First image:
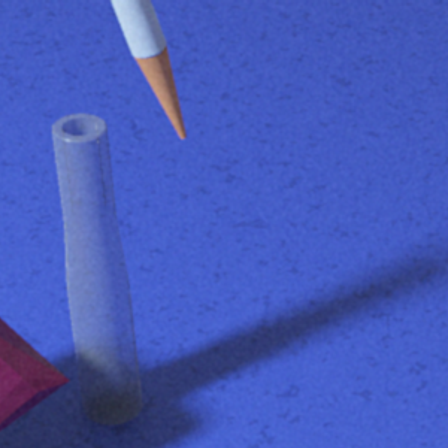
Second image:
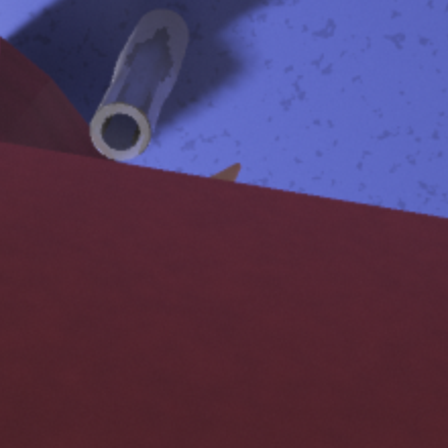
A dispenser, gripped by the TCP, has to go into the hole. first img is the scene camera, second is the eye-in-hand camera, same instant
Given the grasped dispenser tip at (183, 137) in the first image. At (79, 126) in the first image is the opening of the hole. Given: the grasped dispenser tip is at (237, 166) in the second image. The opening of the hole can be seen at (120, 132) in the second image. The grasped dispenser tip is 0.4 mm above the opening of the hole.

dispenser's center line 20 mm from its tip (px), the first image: (158, 72)
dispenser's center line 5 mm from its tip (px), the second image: (231, 172)
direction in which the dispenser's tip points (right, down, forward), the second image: [0.34, -0.17, 0.92]
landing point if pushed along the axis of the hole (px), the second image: (237, 165)
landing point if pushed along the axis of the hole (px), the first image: (183, 138)
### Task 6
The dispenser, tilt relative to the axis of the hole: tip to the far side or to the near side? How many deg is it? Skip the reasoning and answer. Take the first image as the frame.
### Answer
3.1° to the near side
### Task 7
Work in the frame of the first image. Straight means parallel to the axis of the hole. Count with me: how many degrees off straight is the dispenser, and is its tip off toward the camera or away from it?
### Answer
3.1 degrees, toward the camera.
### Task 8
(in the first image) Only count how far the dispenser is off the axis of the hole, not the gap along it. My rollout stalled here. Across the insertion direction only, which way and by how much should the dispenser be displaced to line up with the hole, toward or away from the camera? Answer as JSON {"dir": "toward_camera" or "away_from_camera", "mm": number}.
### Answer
{"dir": "away_from_camera", "mm": 9.1}
